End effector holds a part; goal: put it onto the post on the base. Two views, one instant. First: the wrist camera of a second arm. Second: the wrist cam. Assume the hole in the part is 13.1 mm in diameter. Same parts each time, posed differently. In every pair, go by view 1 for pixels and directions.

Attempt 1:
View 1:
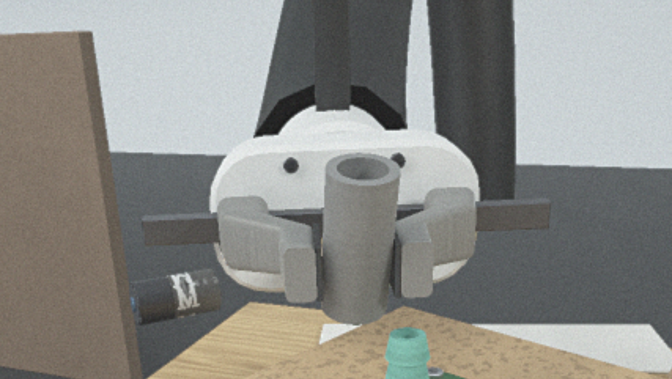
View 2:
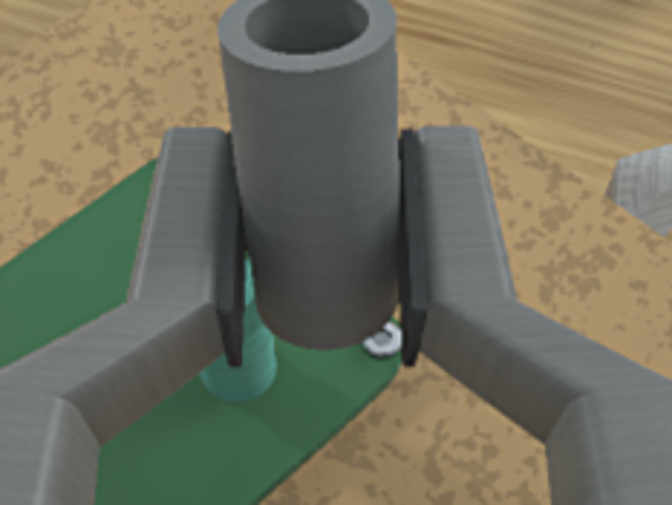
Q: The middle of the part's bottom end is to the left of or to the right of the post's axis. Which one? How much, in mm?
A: Left, 15.0 mm
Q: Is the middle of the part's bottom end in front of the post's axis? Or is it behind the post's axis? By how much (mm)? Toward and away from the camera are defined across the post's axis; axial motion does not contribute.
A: Behind, 4.4 mm
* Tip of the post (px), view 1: (407, 334)
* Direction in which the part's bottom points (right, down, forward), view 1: [-0.02, 0.79, 0.62]

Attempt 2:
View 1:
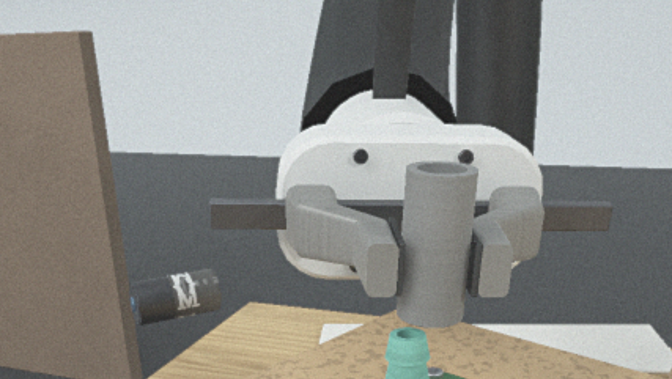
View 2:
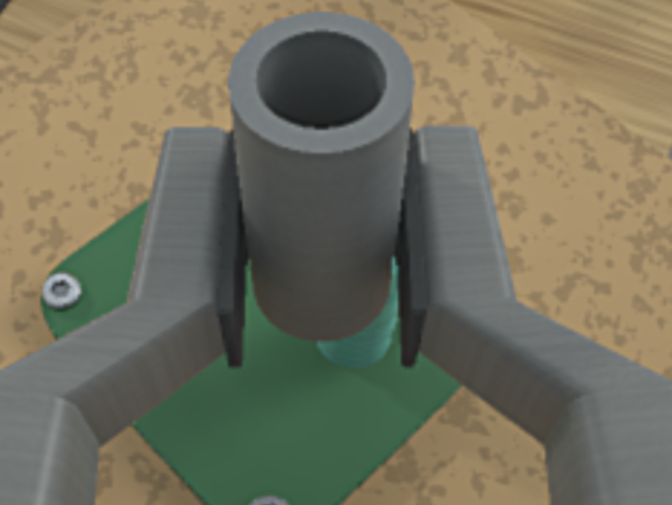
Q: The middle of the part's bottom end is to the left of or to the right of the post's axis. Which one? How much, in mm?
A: Right, 5.9 mm
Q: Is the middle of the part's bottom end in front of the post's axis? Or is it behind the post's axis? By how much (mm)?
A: Behind, 7.3 mm
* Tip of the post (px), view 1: (407, 334)
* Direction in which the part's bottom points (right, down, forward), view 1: [-0.01, 0.90, 0.43]

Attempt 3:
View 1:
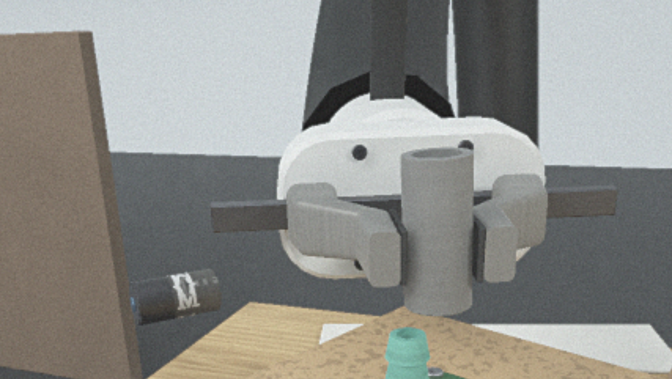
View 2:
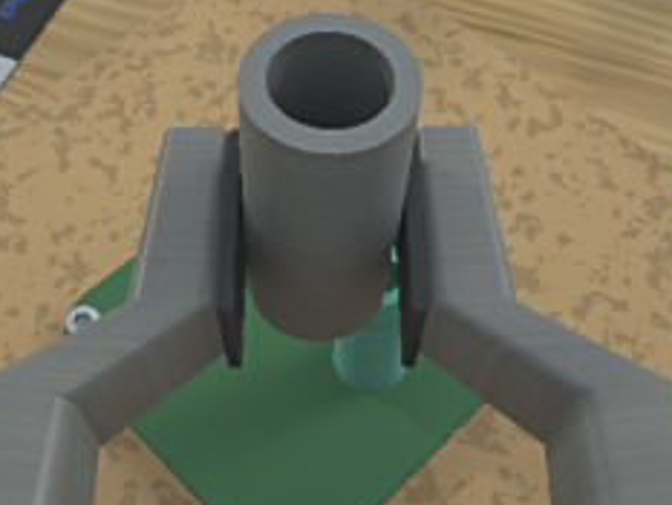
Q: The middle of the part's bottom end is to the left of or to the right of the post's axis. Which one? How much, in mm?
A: Right, 8.1 mm
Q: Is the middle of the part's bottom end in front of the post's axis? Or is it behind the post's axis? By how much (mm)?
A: Behind, 5.9 mm
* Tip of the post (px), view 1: (407, 334)
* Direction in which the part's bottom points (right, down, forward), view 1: [0.08, 0.91, 0.40]

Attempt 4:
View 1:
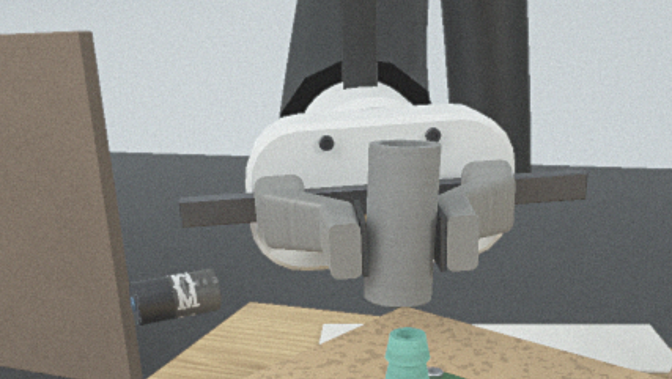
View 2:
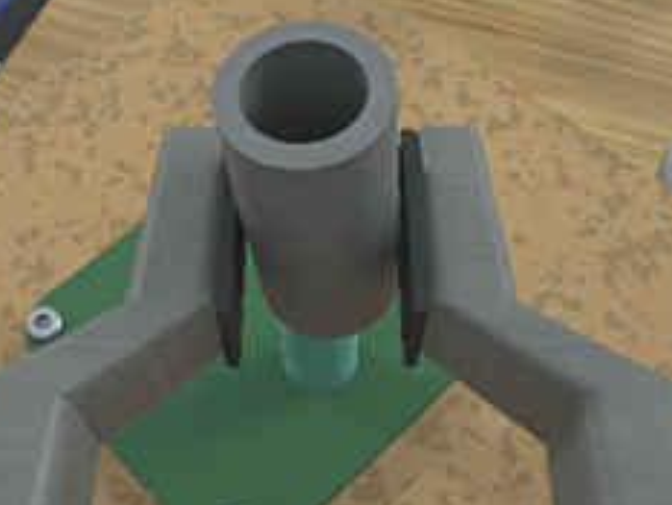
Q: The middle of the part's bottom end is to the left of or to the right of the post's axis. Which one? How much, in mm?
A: Left, 2.9 mm
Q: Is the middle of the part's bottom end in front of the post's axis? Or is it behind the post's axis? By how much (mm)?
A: Behind, 4.3 mm
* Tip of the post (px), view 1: (407, 334)
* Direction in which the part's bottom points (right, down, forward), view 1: [0.00, 0.93, 0.37]
